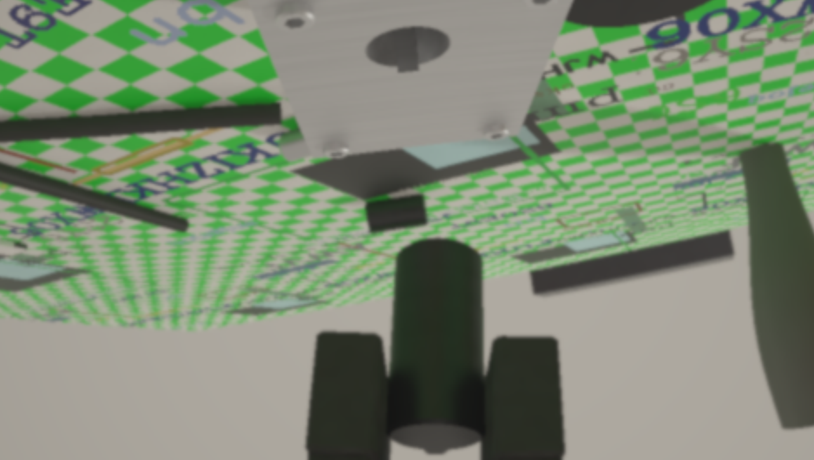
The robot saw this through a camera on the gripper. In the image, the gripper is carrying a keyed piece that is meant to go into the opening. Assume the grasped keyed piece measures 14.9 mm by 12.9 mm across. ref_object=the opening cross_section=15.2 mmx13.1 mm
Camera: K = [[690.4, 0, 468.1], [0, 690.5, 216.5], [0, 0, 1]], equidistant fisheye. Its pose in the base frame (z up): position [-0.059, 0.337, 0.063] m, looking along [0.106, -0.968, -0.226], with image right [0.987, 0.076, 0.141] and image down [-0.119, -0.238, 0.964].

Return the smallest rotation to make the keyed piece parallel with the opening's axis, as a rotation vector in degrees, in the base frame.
[22, 9, 0]
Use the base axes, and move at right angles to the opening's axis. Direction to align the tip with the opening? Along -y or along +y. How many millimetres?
+y, 5.6 mm
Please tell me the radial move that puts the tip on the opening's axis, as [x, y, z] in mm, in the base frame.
[-0.8, 5.6, 0.0]
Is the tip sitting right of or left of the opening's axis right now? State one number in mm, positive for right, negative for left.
0.5
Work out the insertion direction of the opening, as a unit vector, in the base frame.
[0.00, 0.00, -1.00]
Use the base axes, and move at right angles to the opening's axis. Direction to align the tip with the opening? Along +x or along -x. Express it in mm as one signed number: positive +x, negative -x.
-0.8
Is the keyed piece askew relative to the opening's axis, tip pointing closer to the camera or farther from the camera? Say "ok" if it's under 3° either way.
Farther
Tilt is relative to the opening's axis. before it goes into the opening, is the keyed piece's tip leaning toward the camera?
no
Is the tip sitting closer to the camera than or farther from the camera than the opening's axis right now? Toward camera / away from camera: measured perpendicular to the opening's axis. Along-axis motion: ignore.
Farther
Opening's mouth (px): (408, 47)
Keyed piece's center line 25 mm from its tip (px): (435, 422)
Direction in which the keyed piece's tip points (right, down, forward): [0.00, -0.82, 0.58]
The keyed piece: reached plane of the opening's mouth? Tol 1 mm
No
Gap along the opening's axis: 31.9 mm
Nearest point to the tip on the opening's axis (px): (434, 252)
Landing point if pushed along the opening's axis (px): (413, 63)
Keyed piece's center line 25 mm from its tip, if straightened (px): (463, 429)
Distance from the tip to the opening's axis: 5.6 mm
